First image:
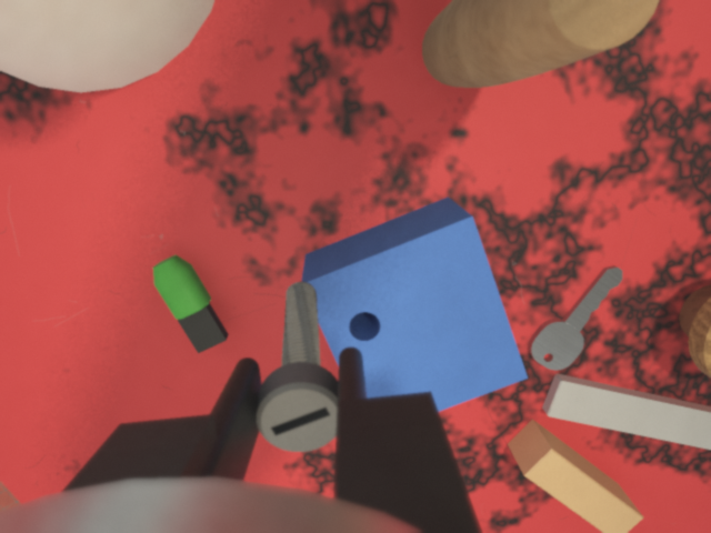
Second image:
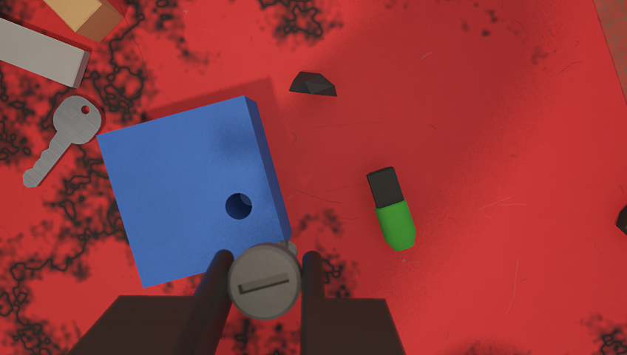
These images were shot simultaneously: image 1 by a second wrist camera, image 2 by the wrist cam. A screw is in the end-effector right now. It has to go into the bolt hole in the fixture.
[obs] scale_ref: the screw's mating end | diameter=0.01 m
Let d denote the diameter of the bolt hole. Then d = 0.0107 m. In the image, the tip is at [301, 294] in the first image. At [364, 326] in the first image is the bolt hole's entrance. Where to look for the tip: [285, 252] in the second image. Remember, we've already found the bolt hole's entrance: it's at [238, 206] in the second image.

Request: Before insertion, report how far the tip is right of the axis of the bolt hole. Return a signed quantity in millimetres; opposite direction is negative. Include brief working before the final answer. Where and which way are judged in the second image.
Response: Tip at [285, 252], bolt hole at [238, 206]
Gap along the axis ≈ 7.1 mm
Pushed straight in, it lands at [286, 248]
Its miss has a component of 47.2 px right
Scale that way ≈ 2.5 px/mm
Offset = 47.2 / 2.5 = 18.9 mm
Answer: 18.9

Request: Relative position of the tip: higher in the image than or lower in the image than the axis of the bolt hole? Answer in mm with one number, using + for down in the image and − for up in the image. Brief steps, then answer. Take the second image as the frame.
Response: Tip at [285, 252], bolt hole at [238, 206]
Gap along the axis ≈ 7.1 mm
Pushed straight in, it lands at [286, 248]
Its miss has a component of 41.8 px down in the image
Scale that way ≈ 2.47 px/mm
Offset = 41.8 / 2.47 = 16.9 mm
Answer: 16.9

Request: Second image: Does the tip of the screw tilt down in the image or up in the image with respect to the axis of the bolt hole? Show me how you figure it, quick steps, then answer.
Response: Tip at [285, 252]
50 mm back along its center line: [268, 275]
If it were straight, that would be at [273, 298]
The difference has a component of 22.4 px up in the image
At about 3.52 px/mm, that's 22.4 / 3.52 = 6.4 mm
Its tail end leans asin(6.4 / 50) = 7° that way, so its tip points down in the image
Answer: down

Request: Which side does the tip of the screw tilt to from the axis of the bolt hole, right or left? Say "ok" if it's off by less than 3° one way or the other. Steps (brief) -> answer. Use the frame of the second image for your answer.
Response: Tip at [285, 252]
50 mm back along its center line: [268, 275]
If it were straight, that would be at [273, 298]
The difference has a component of 4.4 px left
At about 3.62 px/mm, that's 4.4 / 3.62 = 1.2 mm
Its tail end leans asin(1.2 / 50) = 1° that way, so its tip points right
Answer: ok
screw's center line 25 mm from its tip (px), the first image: [301, 335]
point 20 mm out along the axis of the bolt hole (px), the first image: [368, 352]
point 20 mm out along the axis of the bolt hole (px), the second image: [229, 215]
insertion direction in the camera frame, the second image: [0.00, -0.09, 1.00]
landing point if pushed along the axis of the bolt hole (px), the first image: [302, 287]
